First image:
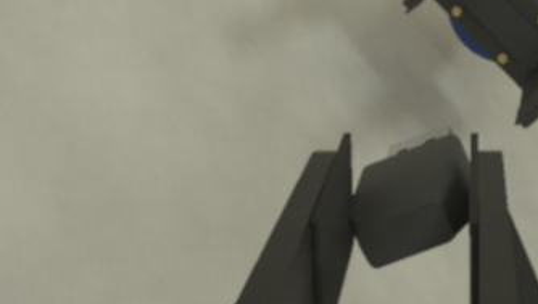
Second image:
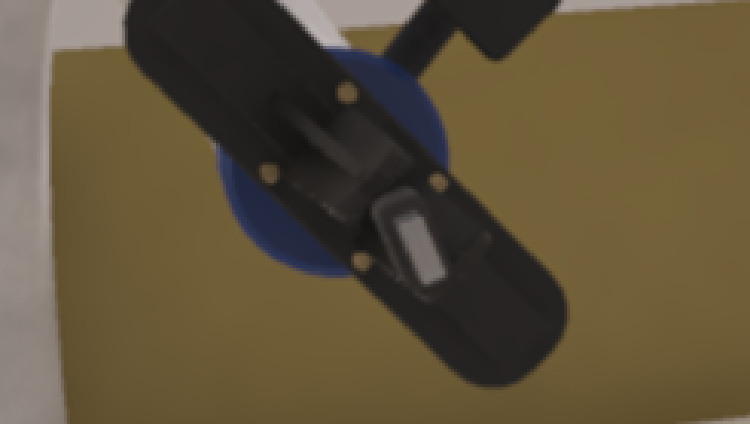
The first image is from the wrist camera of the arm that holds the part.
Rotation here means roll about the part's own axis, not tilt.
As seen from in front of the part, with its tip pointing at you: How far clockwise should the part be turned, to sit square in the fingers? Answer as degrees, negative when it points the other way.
-22
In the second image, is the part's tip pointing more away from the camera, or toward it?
Toward
